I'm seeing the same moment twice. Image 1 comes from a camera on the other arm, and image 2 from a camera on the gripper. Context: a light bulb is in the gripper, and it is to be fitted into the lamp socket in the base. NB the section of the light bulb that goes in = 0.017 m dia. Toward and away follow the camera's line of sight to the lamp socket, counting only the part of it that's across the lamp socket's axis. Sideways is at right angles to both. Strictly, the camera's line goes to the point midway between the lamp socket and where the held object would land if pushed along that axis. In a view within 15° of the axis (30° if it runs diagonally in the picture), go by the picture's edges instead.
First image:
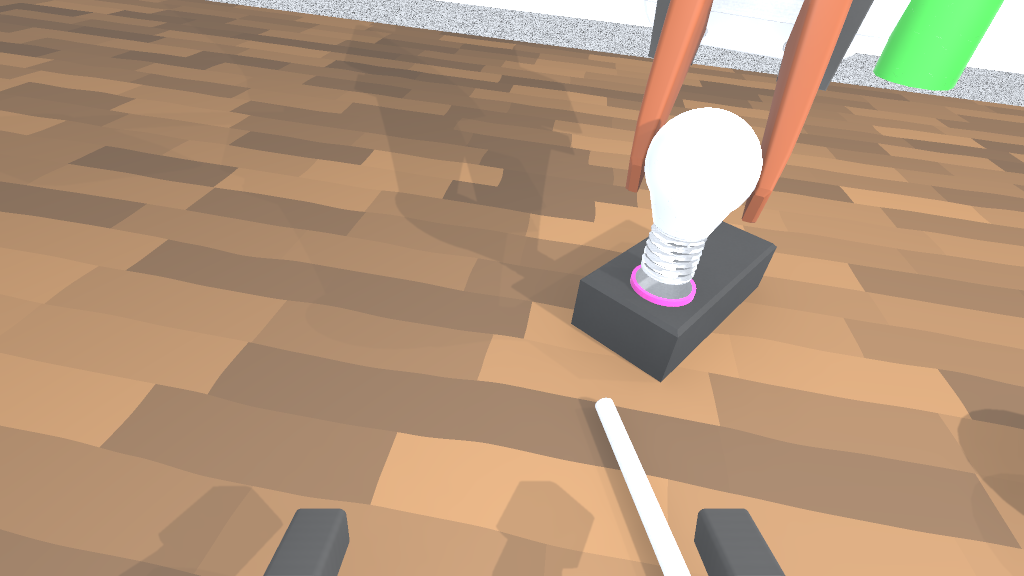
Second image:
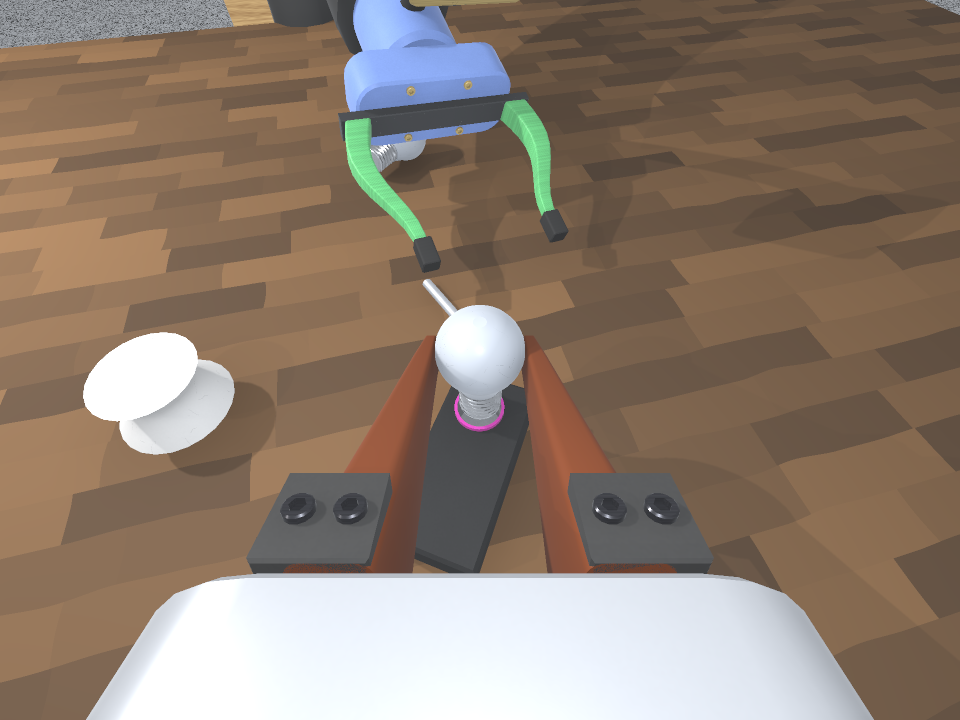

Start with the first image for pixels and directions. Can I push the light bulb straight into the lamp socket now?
Yes. It's lined up and straight, so push it straight in.

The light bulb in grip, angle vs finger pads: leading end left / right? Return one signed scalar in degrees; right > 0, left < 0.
0
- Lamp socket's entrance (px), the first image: [663, 281]
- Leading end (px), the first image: [666, 270]
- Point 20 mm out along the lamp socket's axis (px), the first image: [681, 228]
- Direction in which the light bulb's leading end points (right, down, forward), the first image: [-0.09, 0.80, 0.60]
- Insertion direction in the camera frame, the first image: [-0.08, 0.80, 0.60]
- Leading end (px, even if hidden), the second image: [480, 402]
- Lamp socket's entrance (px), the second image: [479, 406]
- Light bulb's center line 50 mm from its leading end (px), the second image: [479, 324]
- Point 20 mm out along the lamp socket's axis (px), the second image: [479, 381]
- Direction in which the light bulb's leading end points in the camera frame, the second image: [0.00, 0.56, 0.83]
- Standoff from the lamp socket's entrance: 4.1 mm
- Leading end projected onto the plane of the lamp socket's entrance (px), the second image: [480, 406]
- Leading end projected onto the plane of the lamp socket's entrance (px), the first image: [662, 280]

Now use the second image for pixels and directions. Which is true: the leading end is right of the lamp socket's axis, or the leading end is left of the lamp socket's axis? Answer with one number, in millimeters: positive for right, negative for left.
0.3

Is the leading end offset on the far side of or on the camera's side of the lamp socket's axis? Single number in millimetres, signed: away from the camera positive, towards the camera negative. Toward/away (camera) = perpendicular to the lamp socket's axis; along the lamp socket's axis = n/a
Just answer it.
-0.2
